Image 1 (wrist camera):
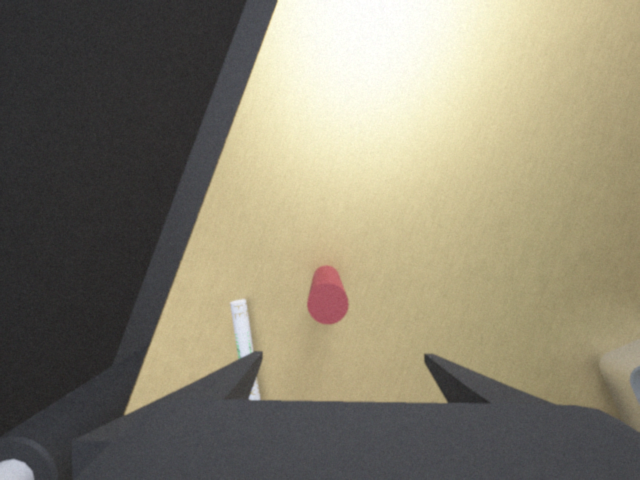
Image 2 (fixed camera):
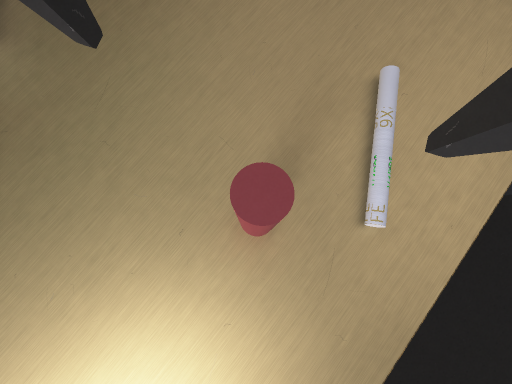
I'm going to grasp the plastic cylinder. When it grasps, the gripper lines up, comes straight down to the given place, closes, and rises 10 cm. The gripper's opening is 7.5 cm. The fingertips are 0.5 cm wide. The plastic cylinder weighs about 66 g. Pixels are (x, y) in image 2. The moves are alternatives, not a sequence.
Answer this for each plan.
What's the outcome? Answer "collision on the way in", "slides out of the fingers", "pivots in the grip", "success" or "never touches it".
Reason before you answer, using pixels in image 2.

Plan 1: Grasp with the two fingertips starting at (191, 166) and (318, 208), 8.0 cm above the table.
Way in: clear.
The fingers overlap it by 3.3 cm from their tips.
Width at the pads: 2.8 cm
Once gripped, the pads press on it about 10° from head-on.
Weight: about 66 g
Center of mass: (258, 210), 0.8 cm horizontally from the middle of where it's gripped
The pads can hold that.
Answer: success

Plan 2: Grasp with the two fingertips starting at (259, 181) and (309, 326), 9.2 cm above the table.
Way in: a finger hits the plastic cylinder at (256, 172).
Answer: collision on the way in

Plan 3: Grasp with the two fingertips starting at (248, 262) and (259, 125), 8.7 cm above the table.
Way in: clear.
The fingers overlap it by 2.6 cm from their tips.
Width at the pads: 2.9 cm
Once gripped, the pads press on it head-on.
Weight: about 66 g
Center of mass: (258, 210), 0.4 cm horizontally from the middle of where it's gripped
The pads can hold that.
Answer: success

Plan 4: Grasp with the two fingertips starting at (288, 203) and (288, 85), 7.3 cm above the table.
Way in: a finger hits the plastic cylinder at (294, 193).
Answer: collision on the way in
